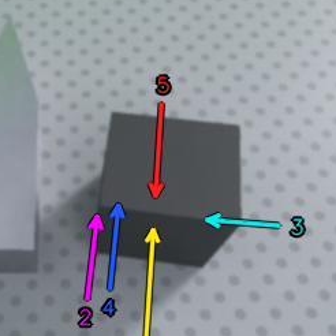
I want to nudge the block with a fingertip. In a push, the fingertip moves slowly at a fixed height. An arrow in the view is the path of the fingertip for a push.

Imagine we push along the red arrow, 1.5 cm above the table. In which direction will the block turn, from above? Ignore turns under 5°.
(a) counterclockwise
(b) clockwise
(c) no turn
c
